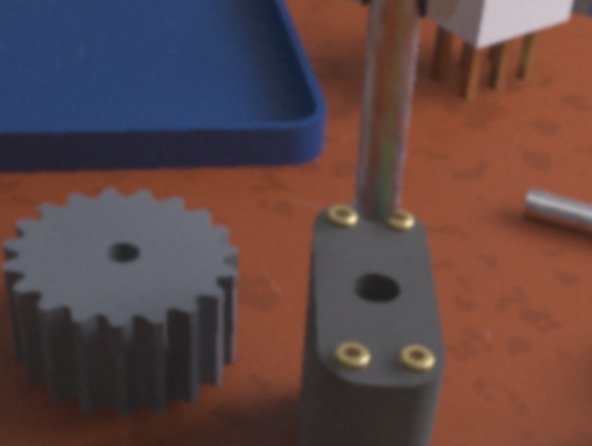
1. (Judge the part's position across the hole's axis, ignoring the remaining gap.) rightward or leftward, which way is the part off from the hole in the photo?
leftward
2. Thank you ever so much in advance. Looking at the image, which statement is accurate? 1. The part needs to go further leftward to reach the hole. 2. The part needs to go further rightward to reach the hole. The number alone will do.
2
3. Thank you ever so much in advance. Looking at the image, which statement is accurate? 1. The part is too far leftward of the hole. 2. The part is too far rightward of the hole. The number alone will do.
1
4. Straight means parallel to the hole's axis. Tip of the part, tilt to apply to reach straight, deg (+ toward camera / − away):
8°
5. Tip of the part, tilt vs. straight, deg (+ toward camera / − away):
-8°
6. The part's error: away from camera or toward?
Away from the camera.
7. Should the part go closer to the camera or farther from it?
Closer
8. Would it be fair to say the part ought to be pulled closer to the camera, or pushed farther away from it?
pulled
